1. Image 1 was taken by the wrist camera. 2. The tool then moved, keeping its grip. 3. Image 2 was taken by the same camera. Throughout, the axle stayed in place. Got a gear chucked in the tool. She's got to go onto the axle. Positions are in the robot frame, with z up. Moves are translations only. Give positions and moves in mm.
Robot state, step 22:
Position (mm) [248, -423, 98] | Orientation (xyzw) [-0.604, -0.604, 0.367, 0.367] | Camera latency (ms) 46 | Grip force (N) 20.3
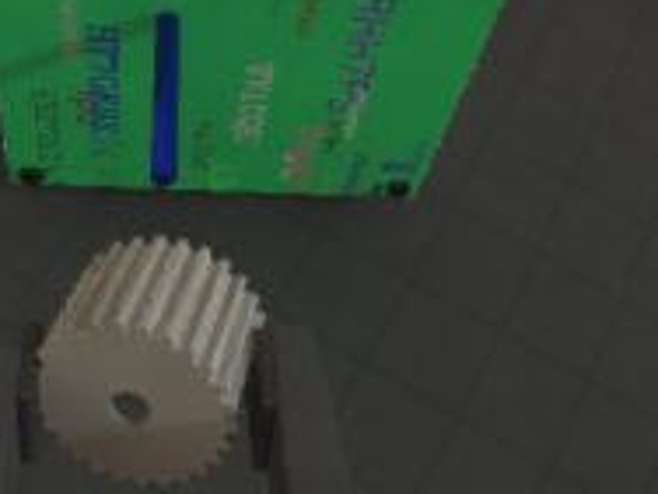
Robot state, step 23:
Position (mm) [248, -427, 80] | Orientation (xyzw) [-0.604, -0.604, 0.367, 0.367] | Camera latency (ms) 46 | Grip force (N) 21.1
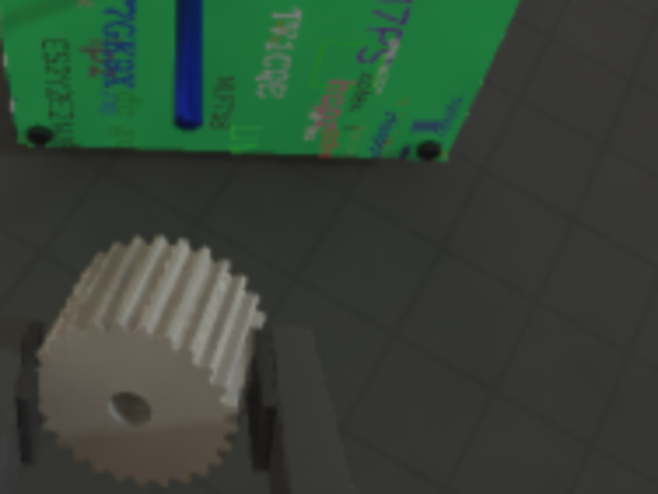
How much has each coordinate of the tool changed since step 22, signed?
[0, -4, -18]
